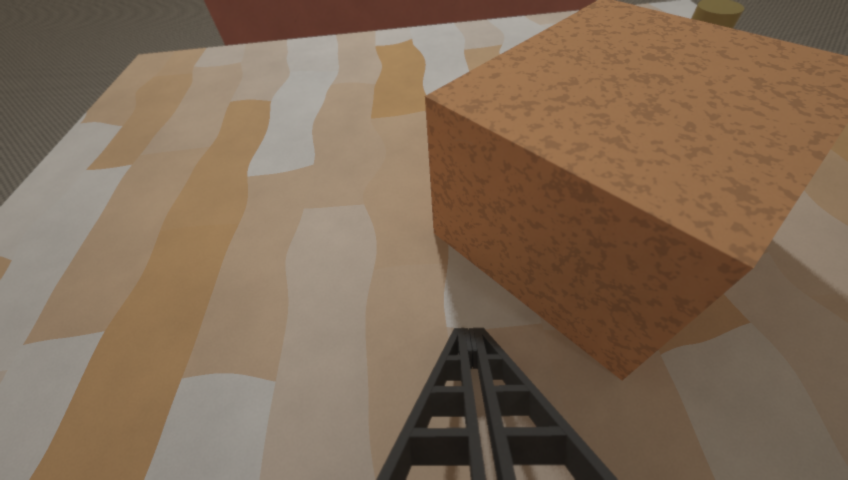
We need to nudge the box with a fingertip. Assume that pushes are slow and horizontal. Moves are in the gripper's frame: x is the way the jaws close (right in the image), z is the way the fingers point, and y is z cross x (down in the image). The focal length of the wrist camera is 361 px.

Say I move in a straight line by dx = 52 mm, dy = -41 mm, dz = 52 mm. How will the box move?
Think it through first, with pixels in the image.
The push goes from (468, 336) to (556, 217).
In the image, it goes mostly up.
The center of mass is at (611, 166). Projected to the push's height, it's at (589, 217).
The push's line passes left of the center of mass.
Pushing up, left of the center of mass, turns it clockwise.
Answer: It slides, and turns clockwise by about 10° (seen from above).
